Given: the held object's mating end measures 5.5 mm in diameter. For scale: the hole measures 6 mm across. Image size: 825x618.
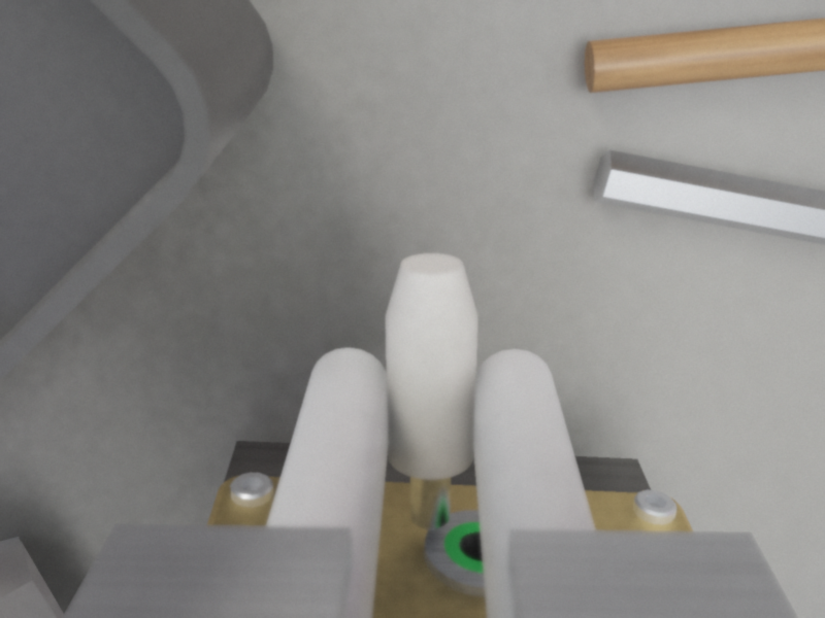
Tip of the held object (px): (430, 521)
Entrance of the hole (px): (480, 546)
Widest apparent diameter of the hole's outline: 44 px
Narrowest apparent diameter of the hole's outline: 29 px
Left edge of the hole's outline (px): (459, 543)
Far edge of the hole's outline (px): (481, 532)
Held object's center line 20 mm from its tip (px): (431, 396)
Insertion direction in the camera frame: [-0.06, 0.90, 0.43]
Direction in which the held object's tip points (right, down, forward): [0.00, 0.92, 0.39]
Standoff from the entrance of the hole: 1.3 mm
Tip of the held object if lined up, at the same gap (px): (481, 539)
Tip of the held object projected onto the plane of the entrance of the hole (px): (429, 528)
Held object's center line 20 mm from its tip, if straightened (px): (441, 399)

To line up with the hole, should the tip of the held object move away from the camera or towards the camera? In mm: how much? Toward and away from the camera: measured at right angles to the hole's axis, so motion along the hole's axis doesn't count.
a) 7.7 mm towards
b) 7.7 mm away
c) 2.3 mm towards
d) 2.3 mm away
c

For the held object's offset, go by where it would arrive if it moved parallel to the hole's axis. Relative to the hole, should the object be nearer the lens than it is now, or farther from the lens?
Nearer

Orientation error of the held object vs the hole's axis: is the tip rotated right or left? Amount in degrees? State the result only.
4° right
